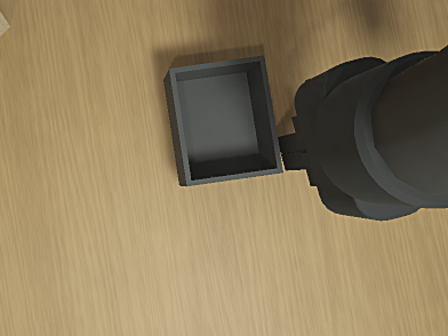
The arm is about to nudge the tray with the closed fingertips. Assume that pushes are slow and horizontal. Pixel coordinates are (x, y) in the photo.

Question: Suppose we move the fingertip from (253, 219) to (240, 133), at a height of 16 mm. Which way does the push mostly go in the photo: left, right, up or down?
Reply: up

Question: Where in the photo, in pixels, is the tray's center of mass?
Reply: (218, 124)

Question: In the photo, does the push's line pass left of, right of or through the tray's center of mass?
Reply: Right of it

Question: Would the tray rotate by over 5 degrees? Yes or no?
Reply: Yes
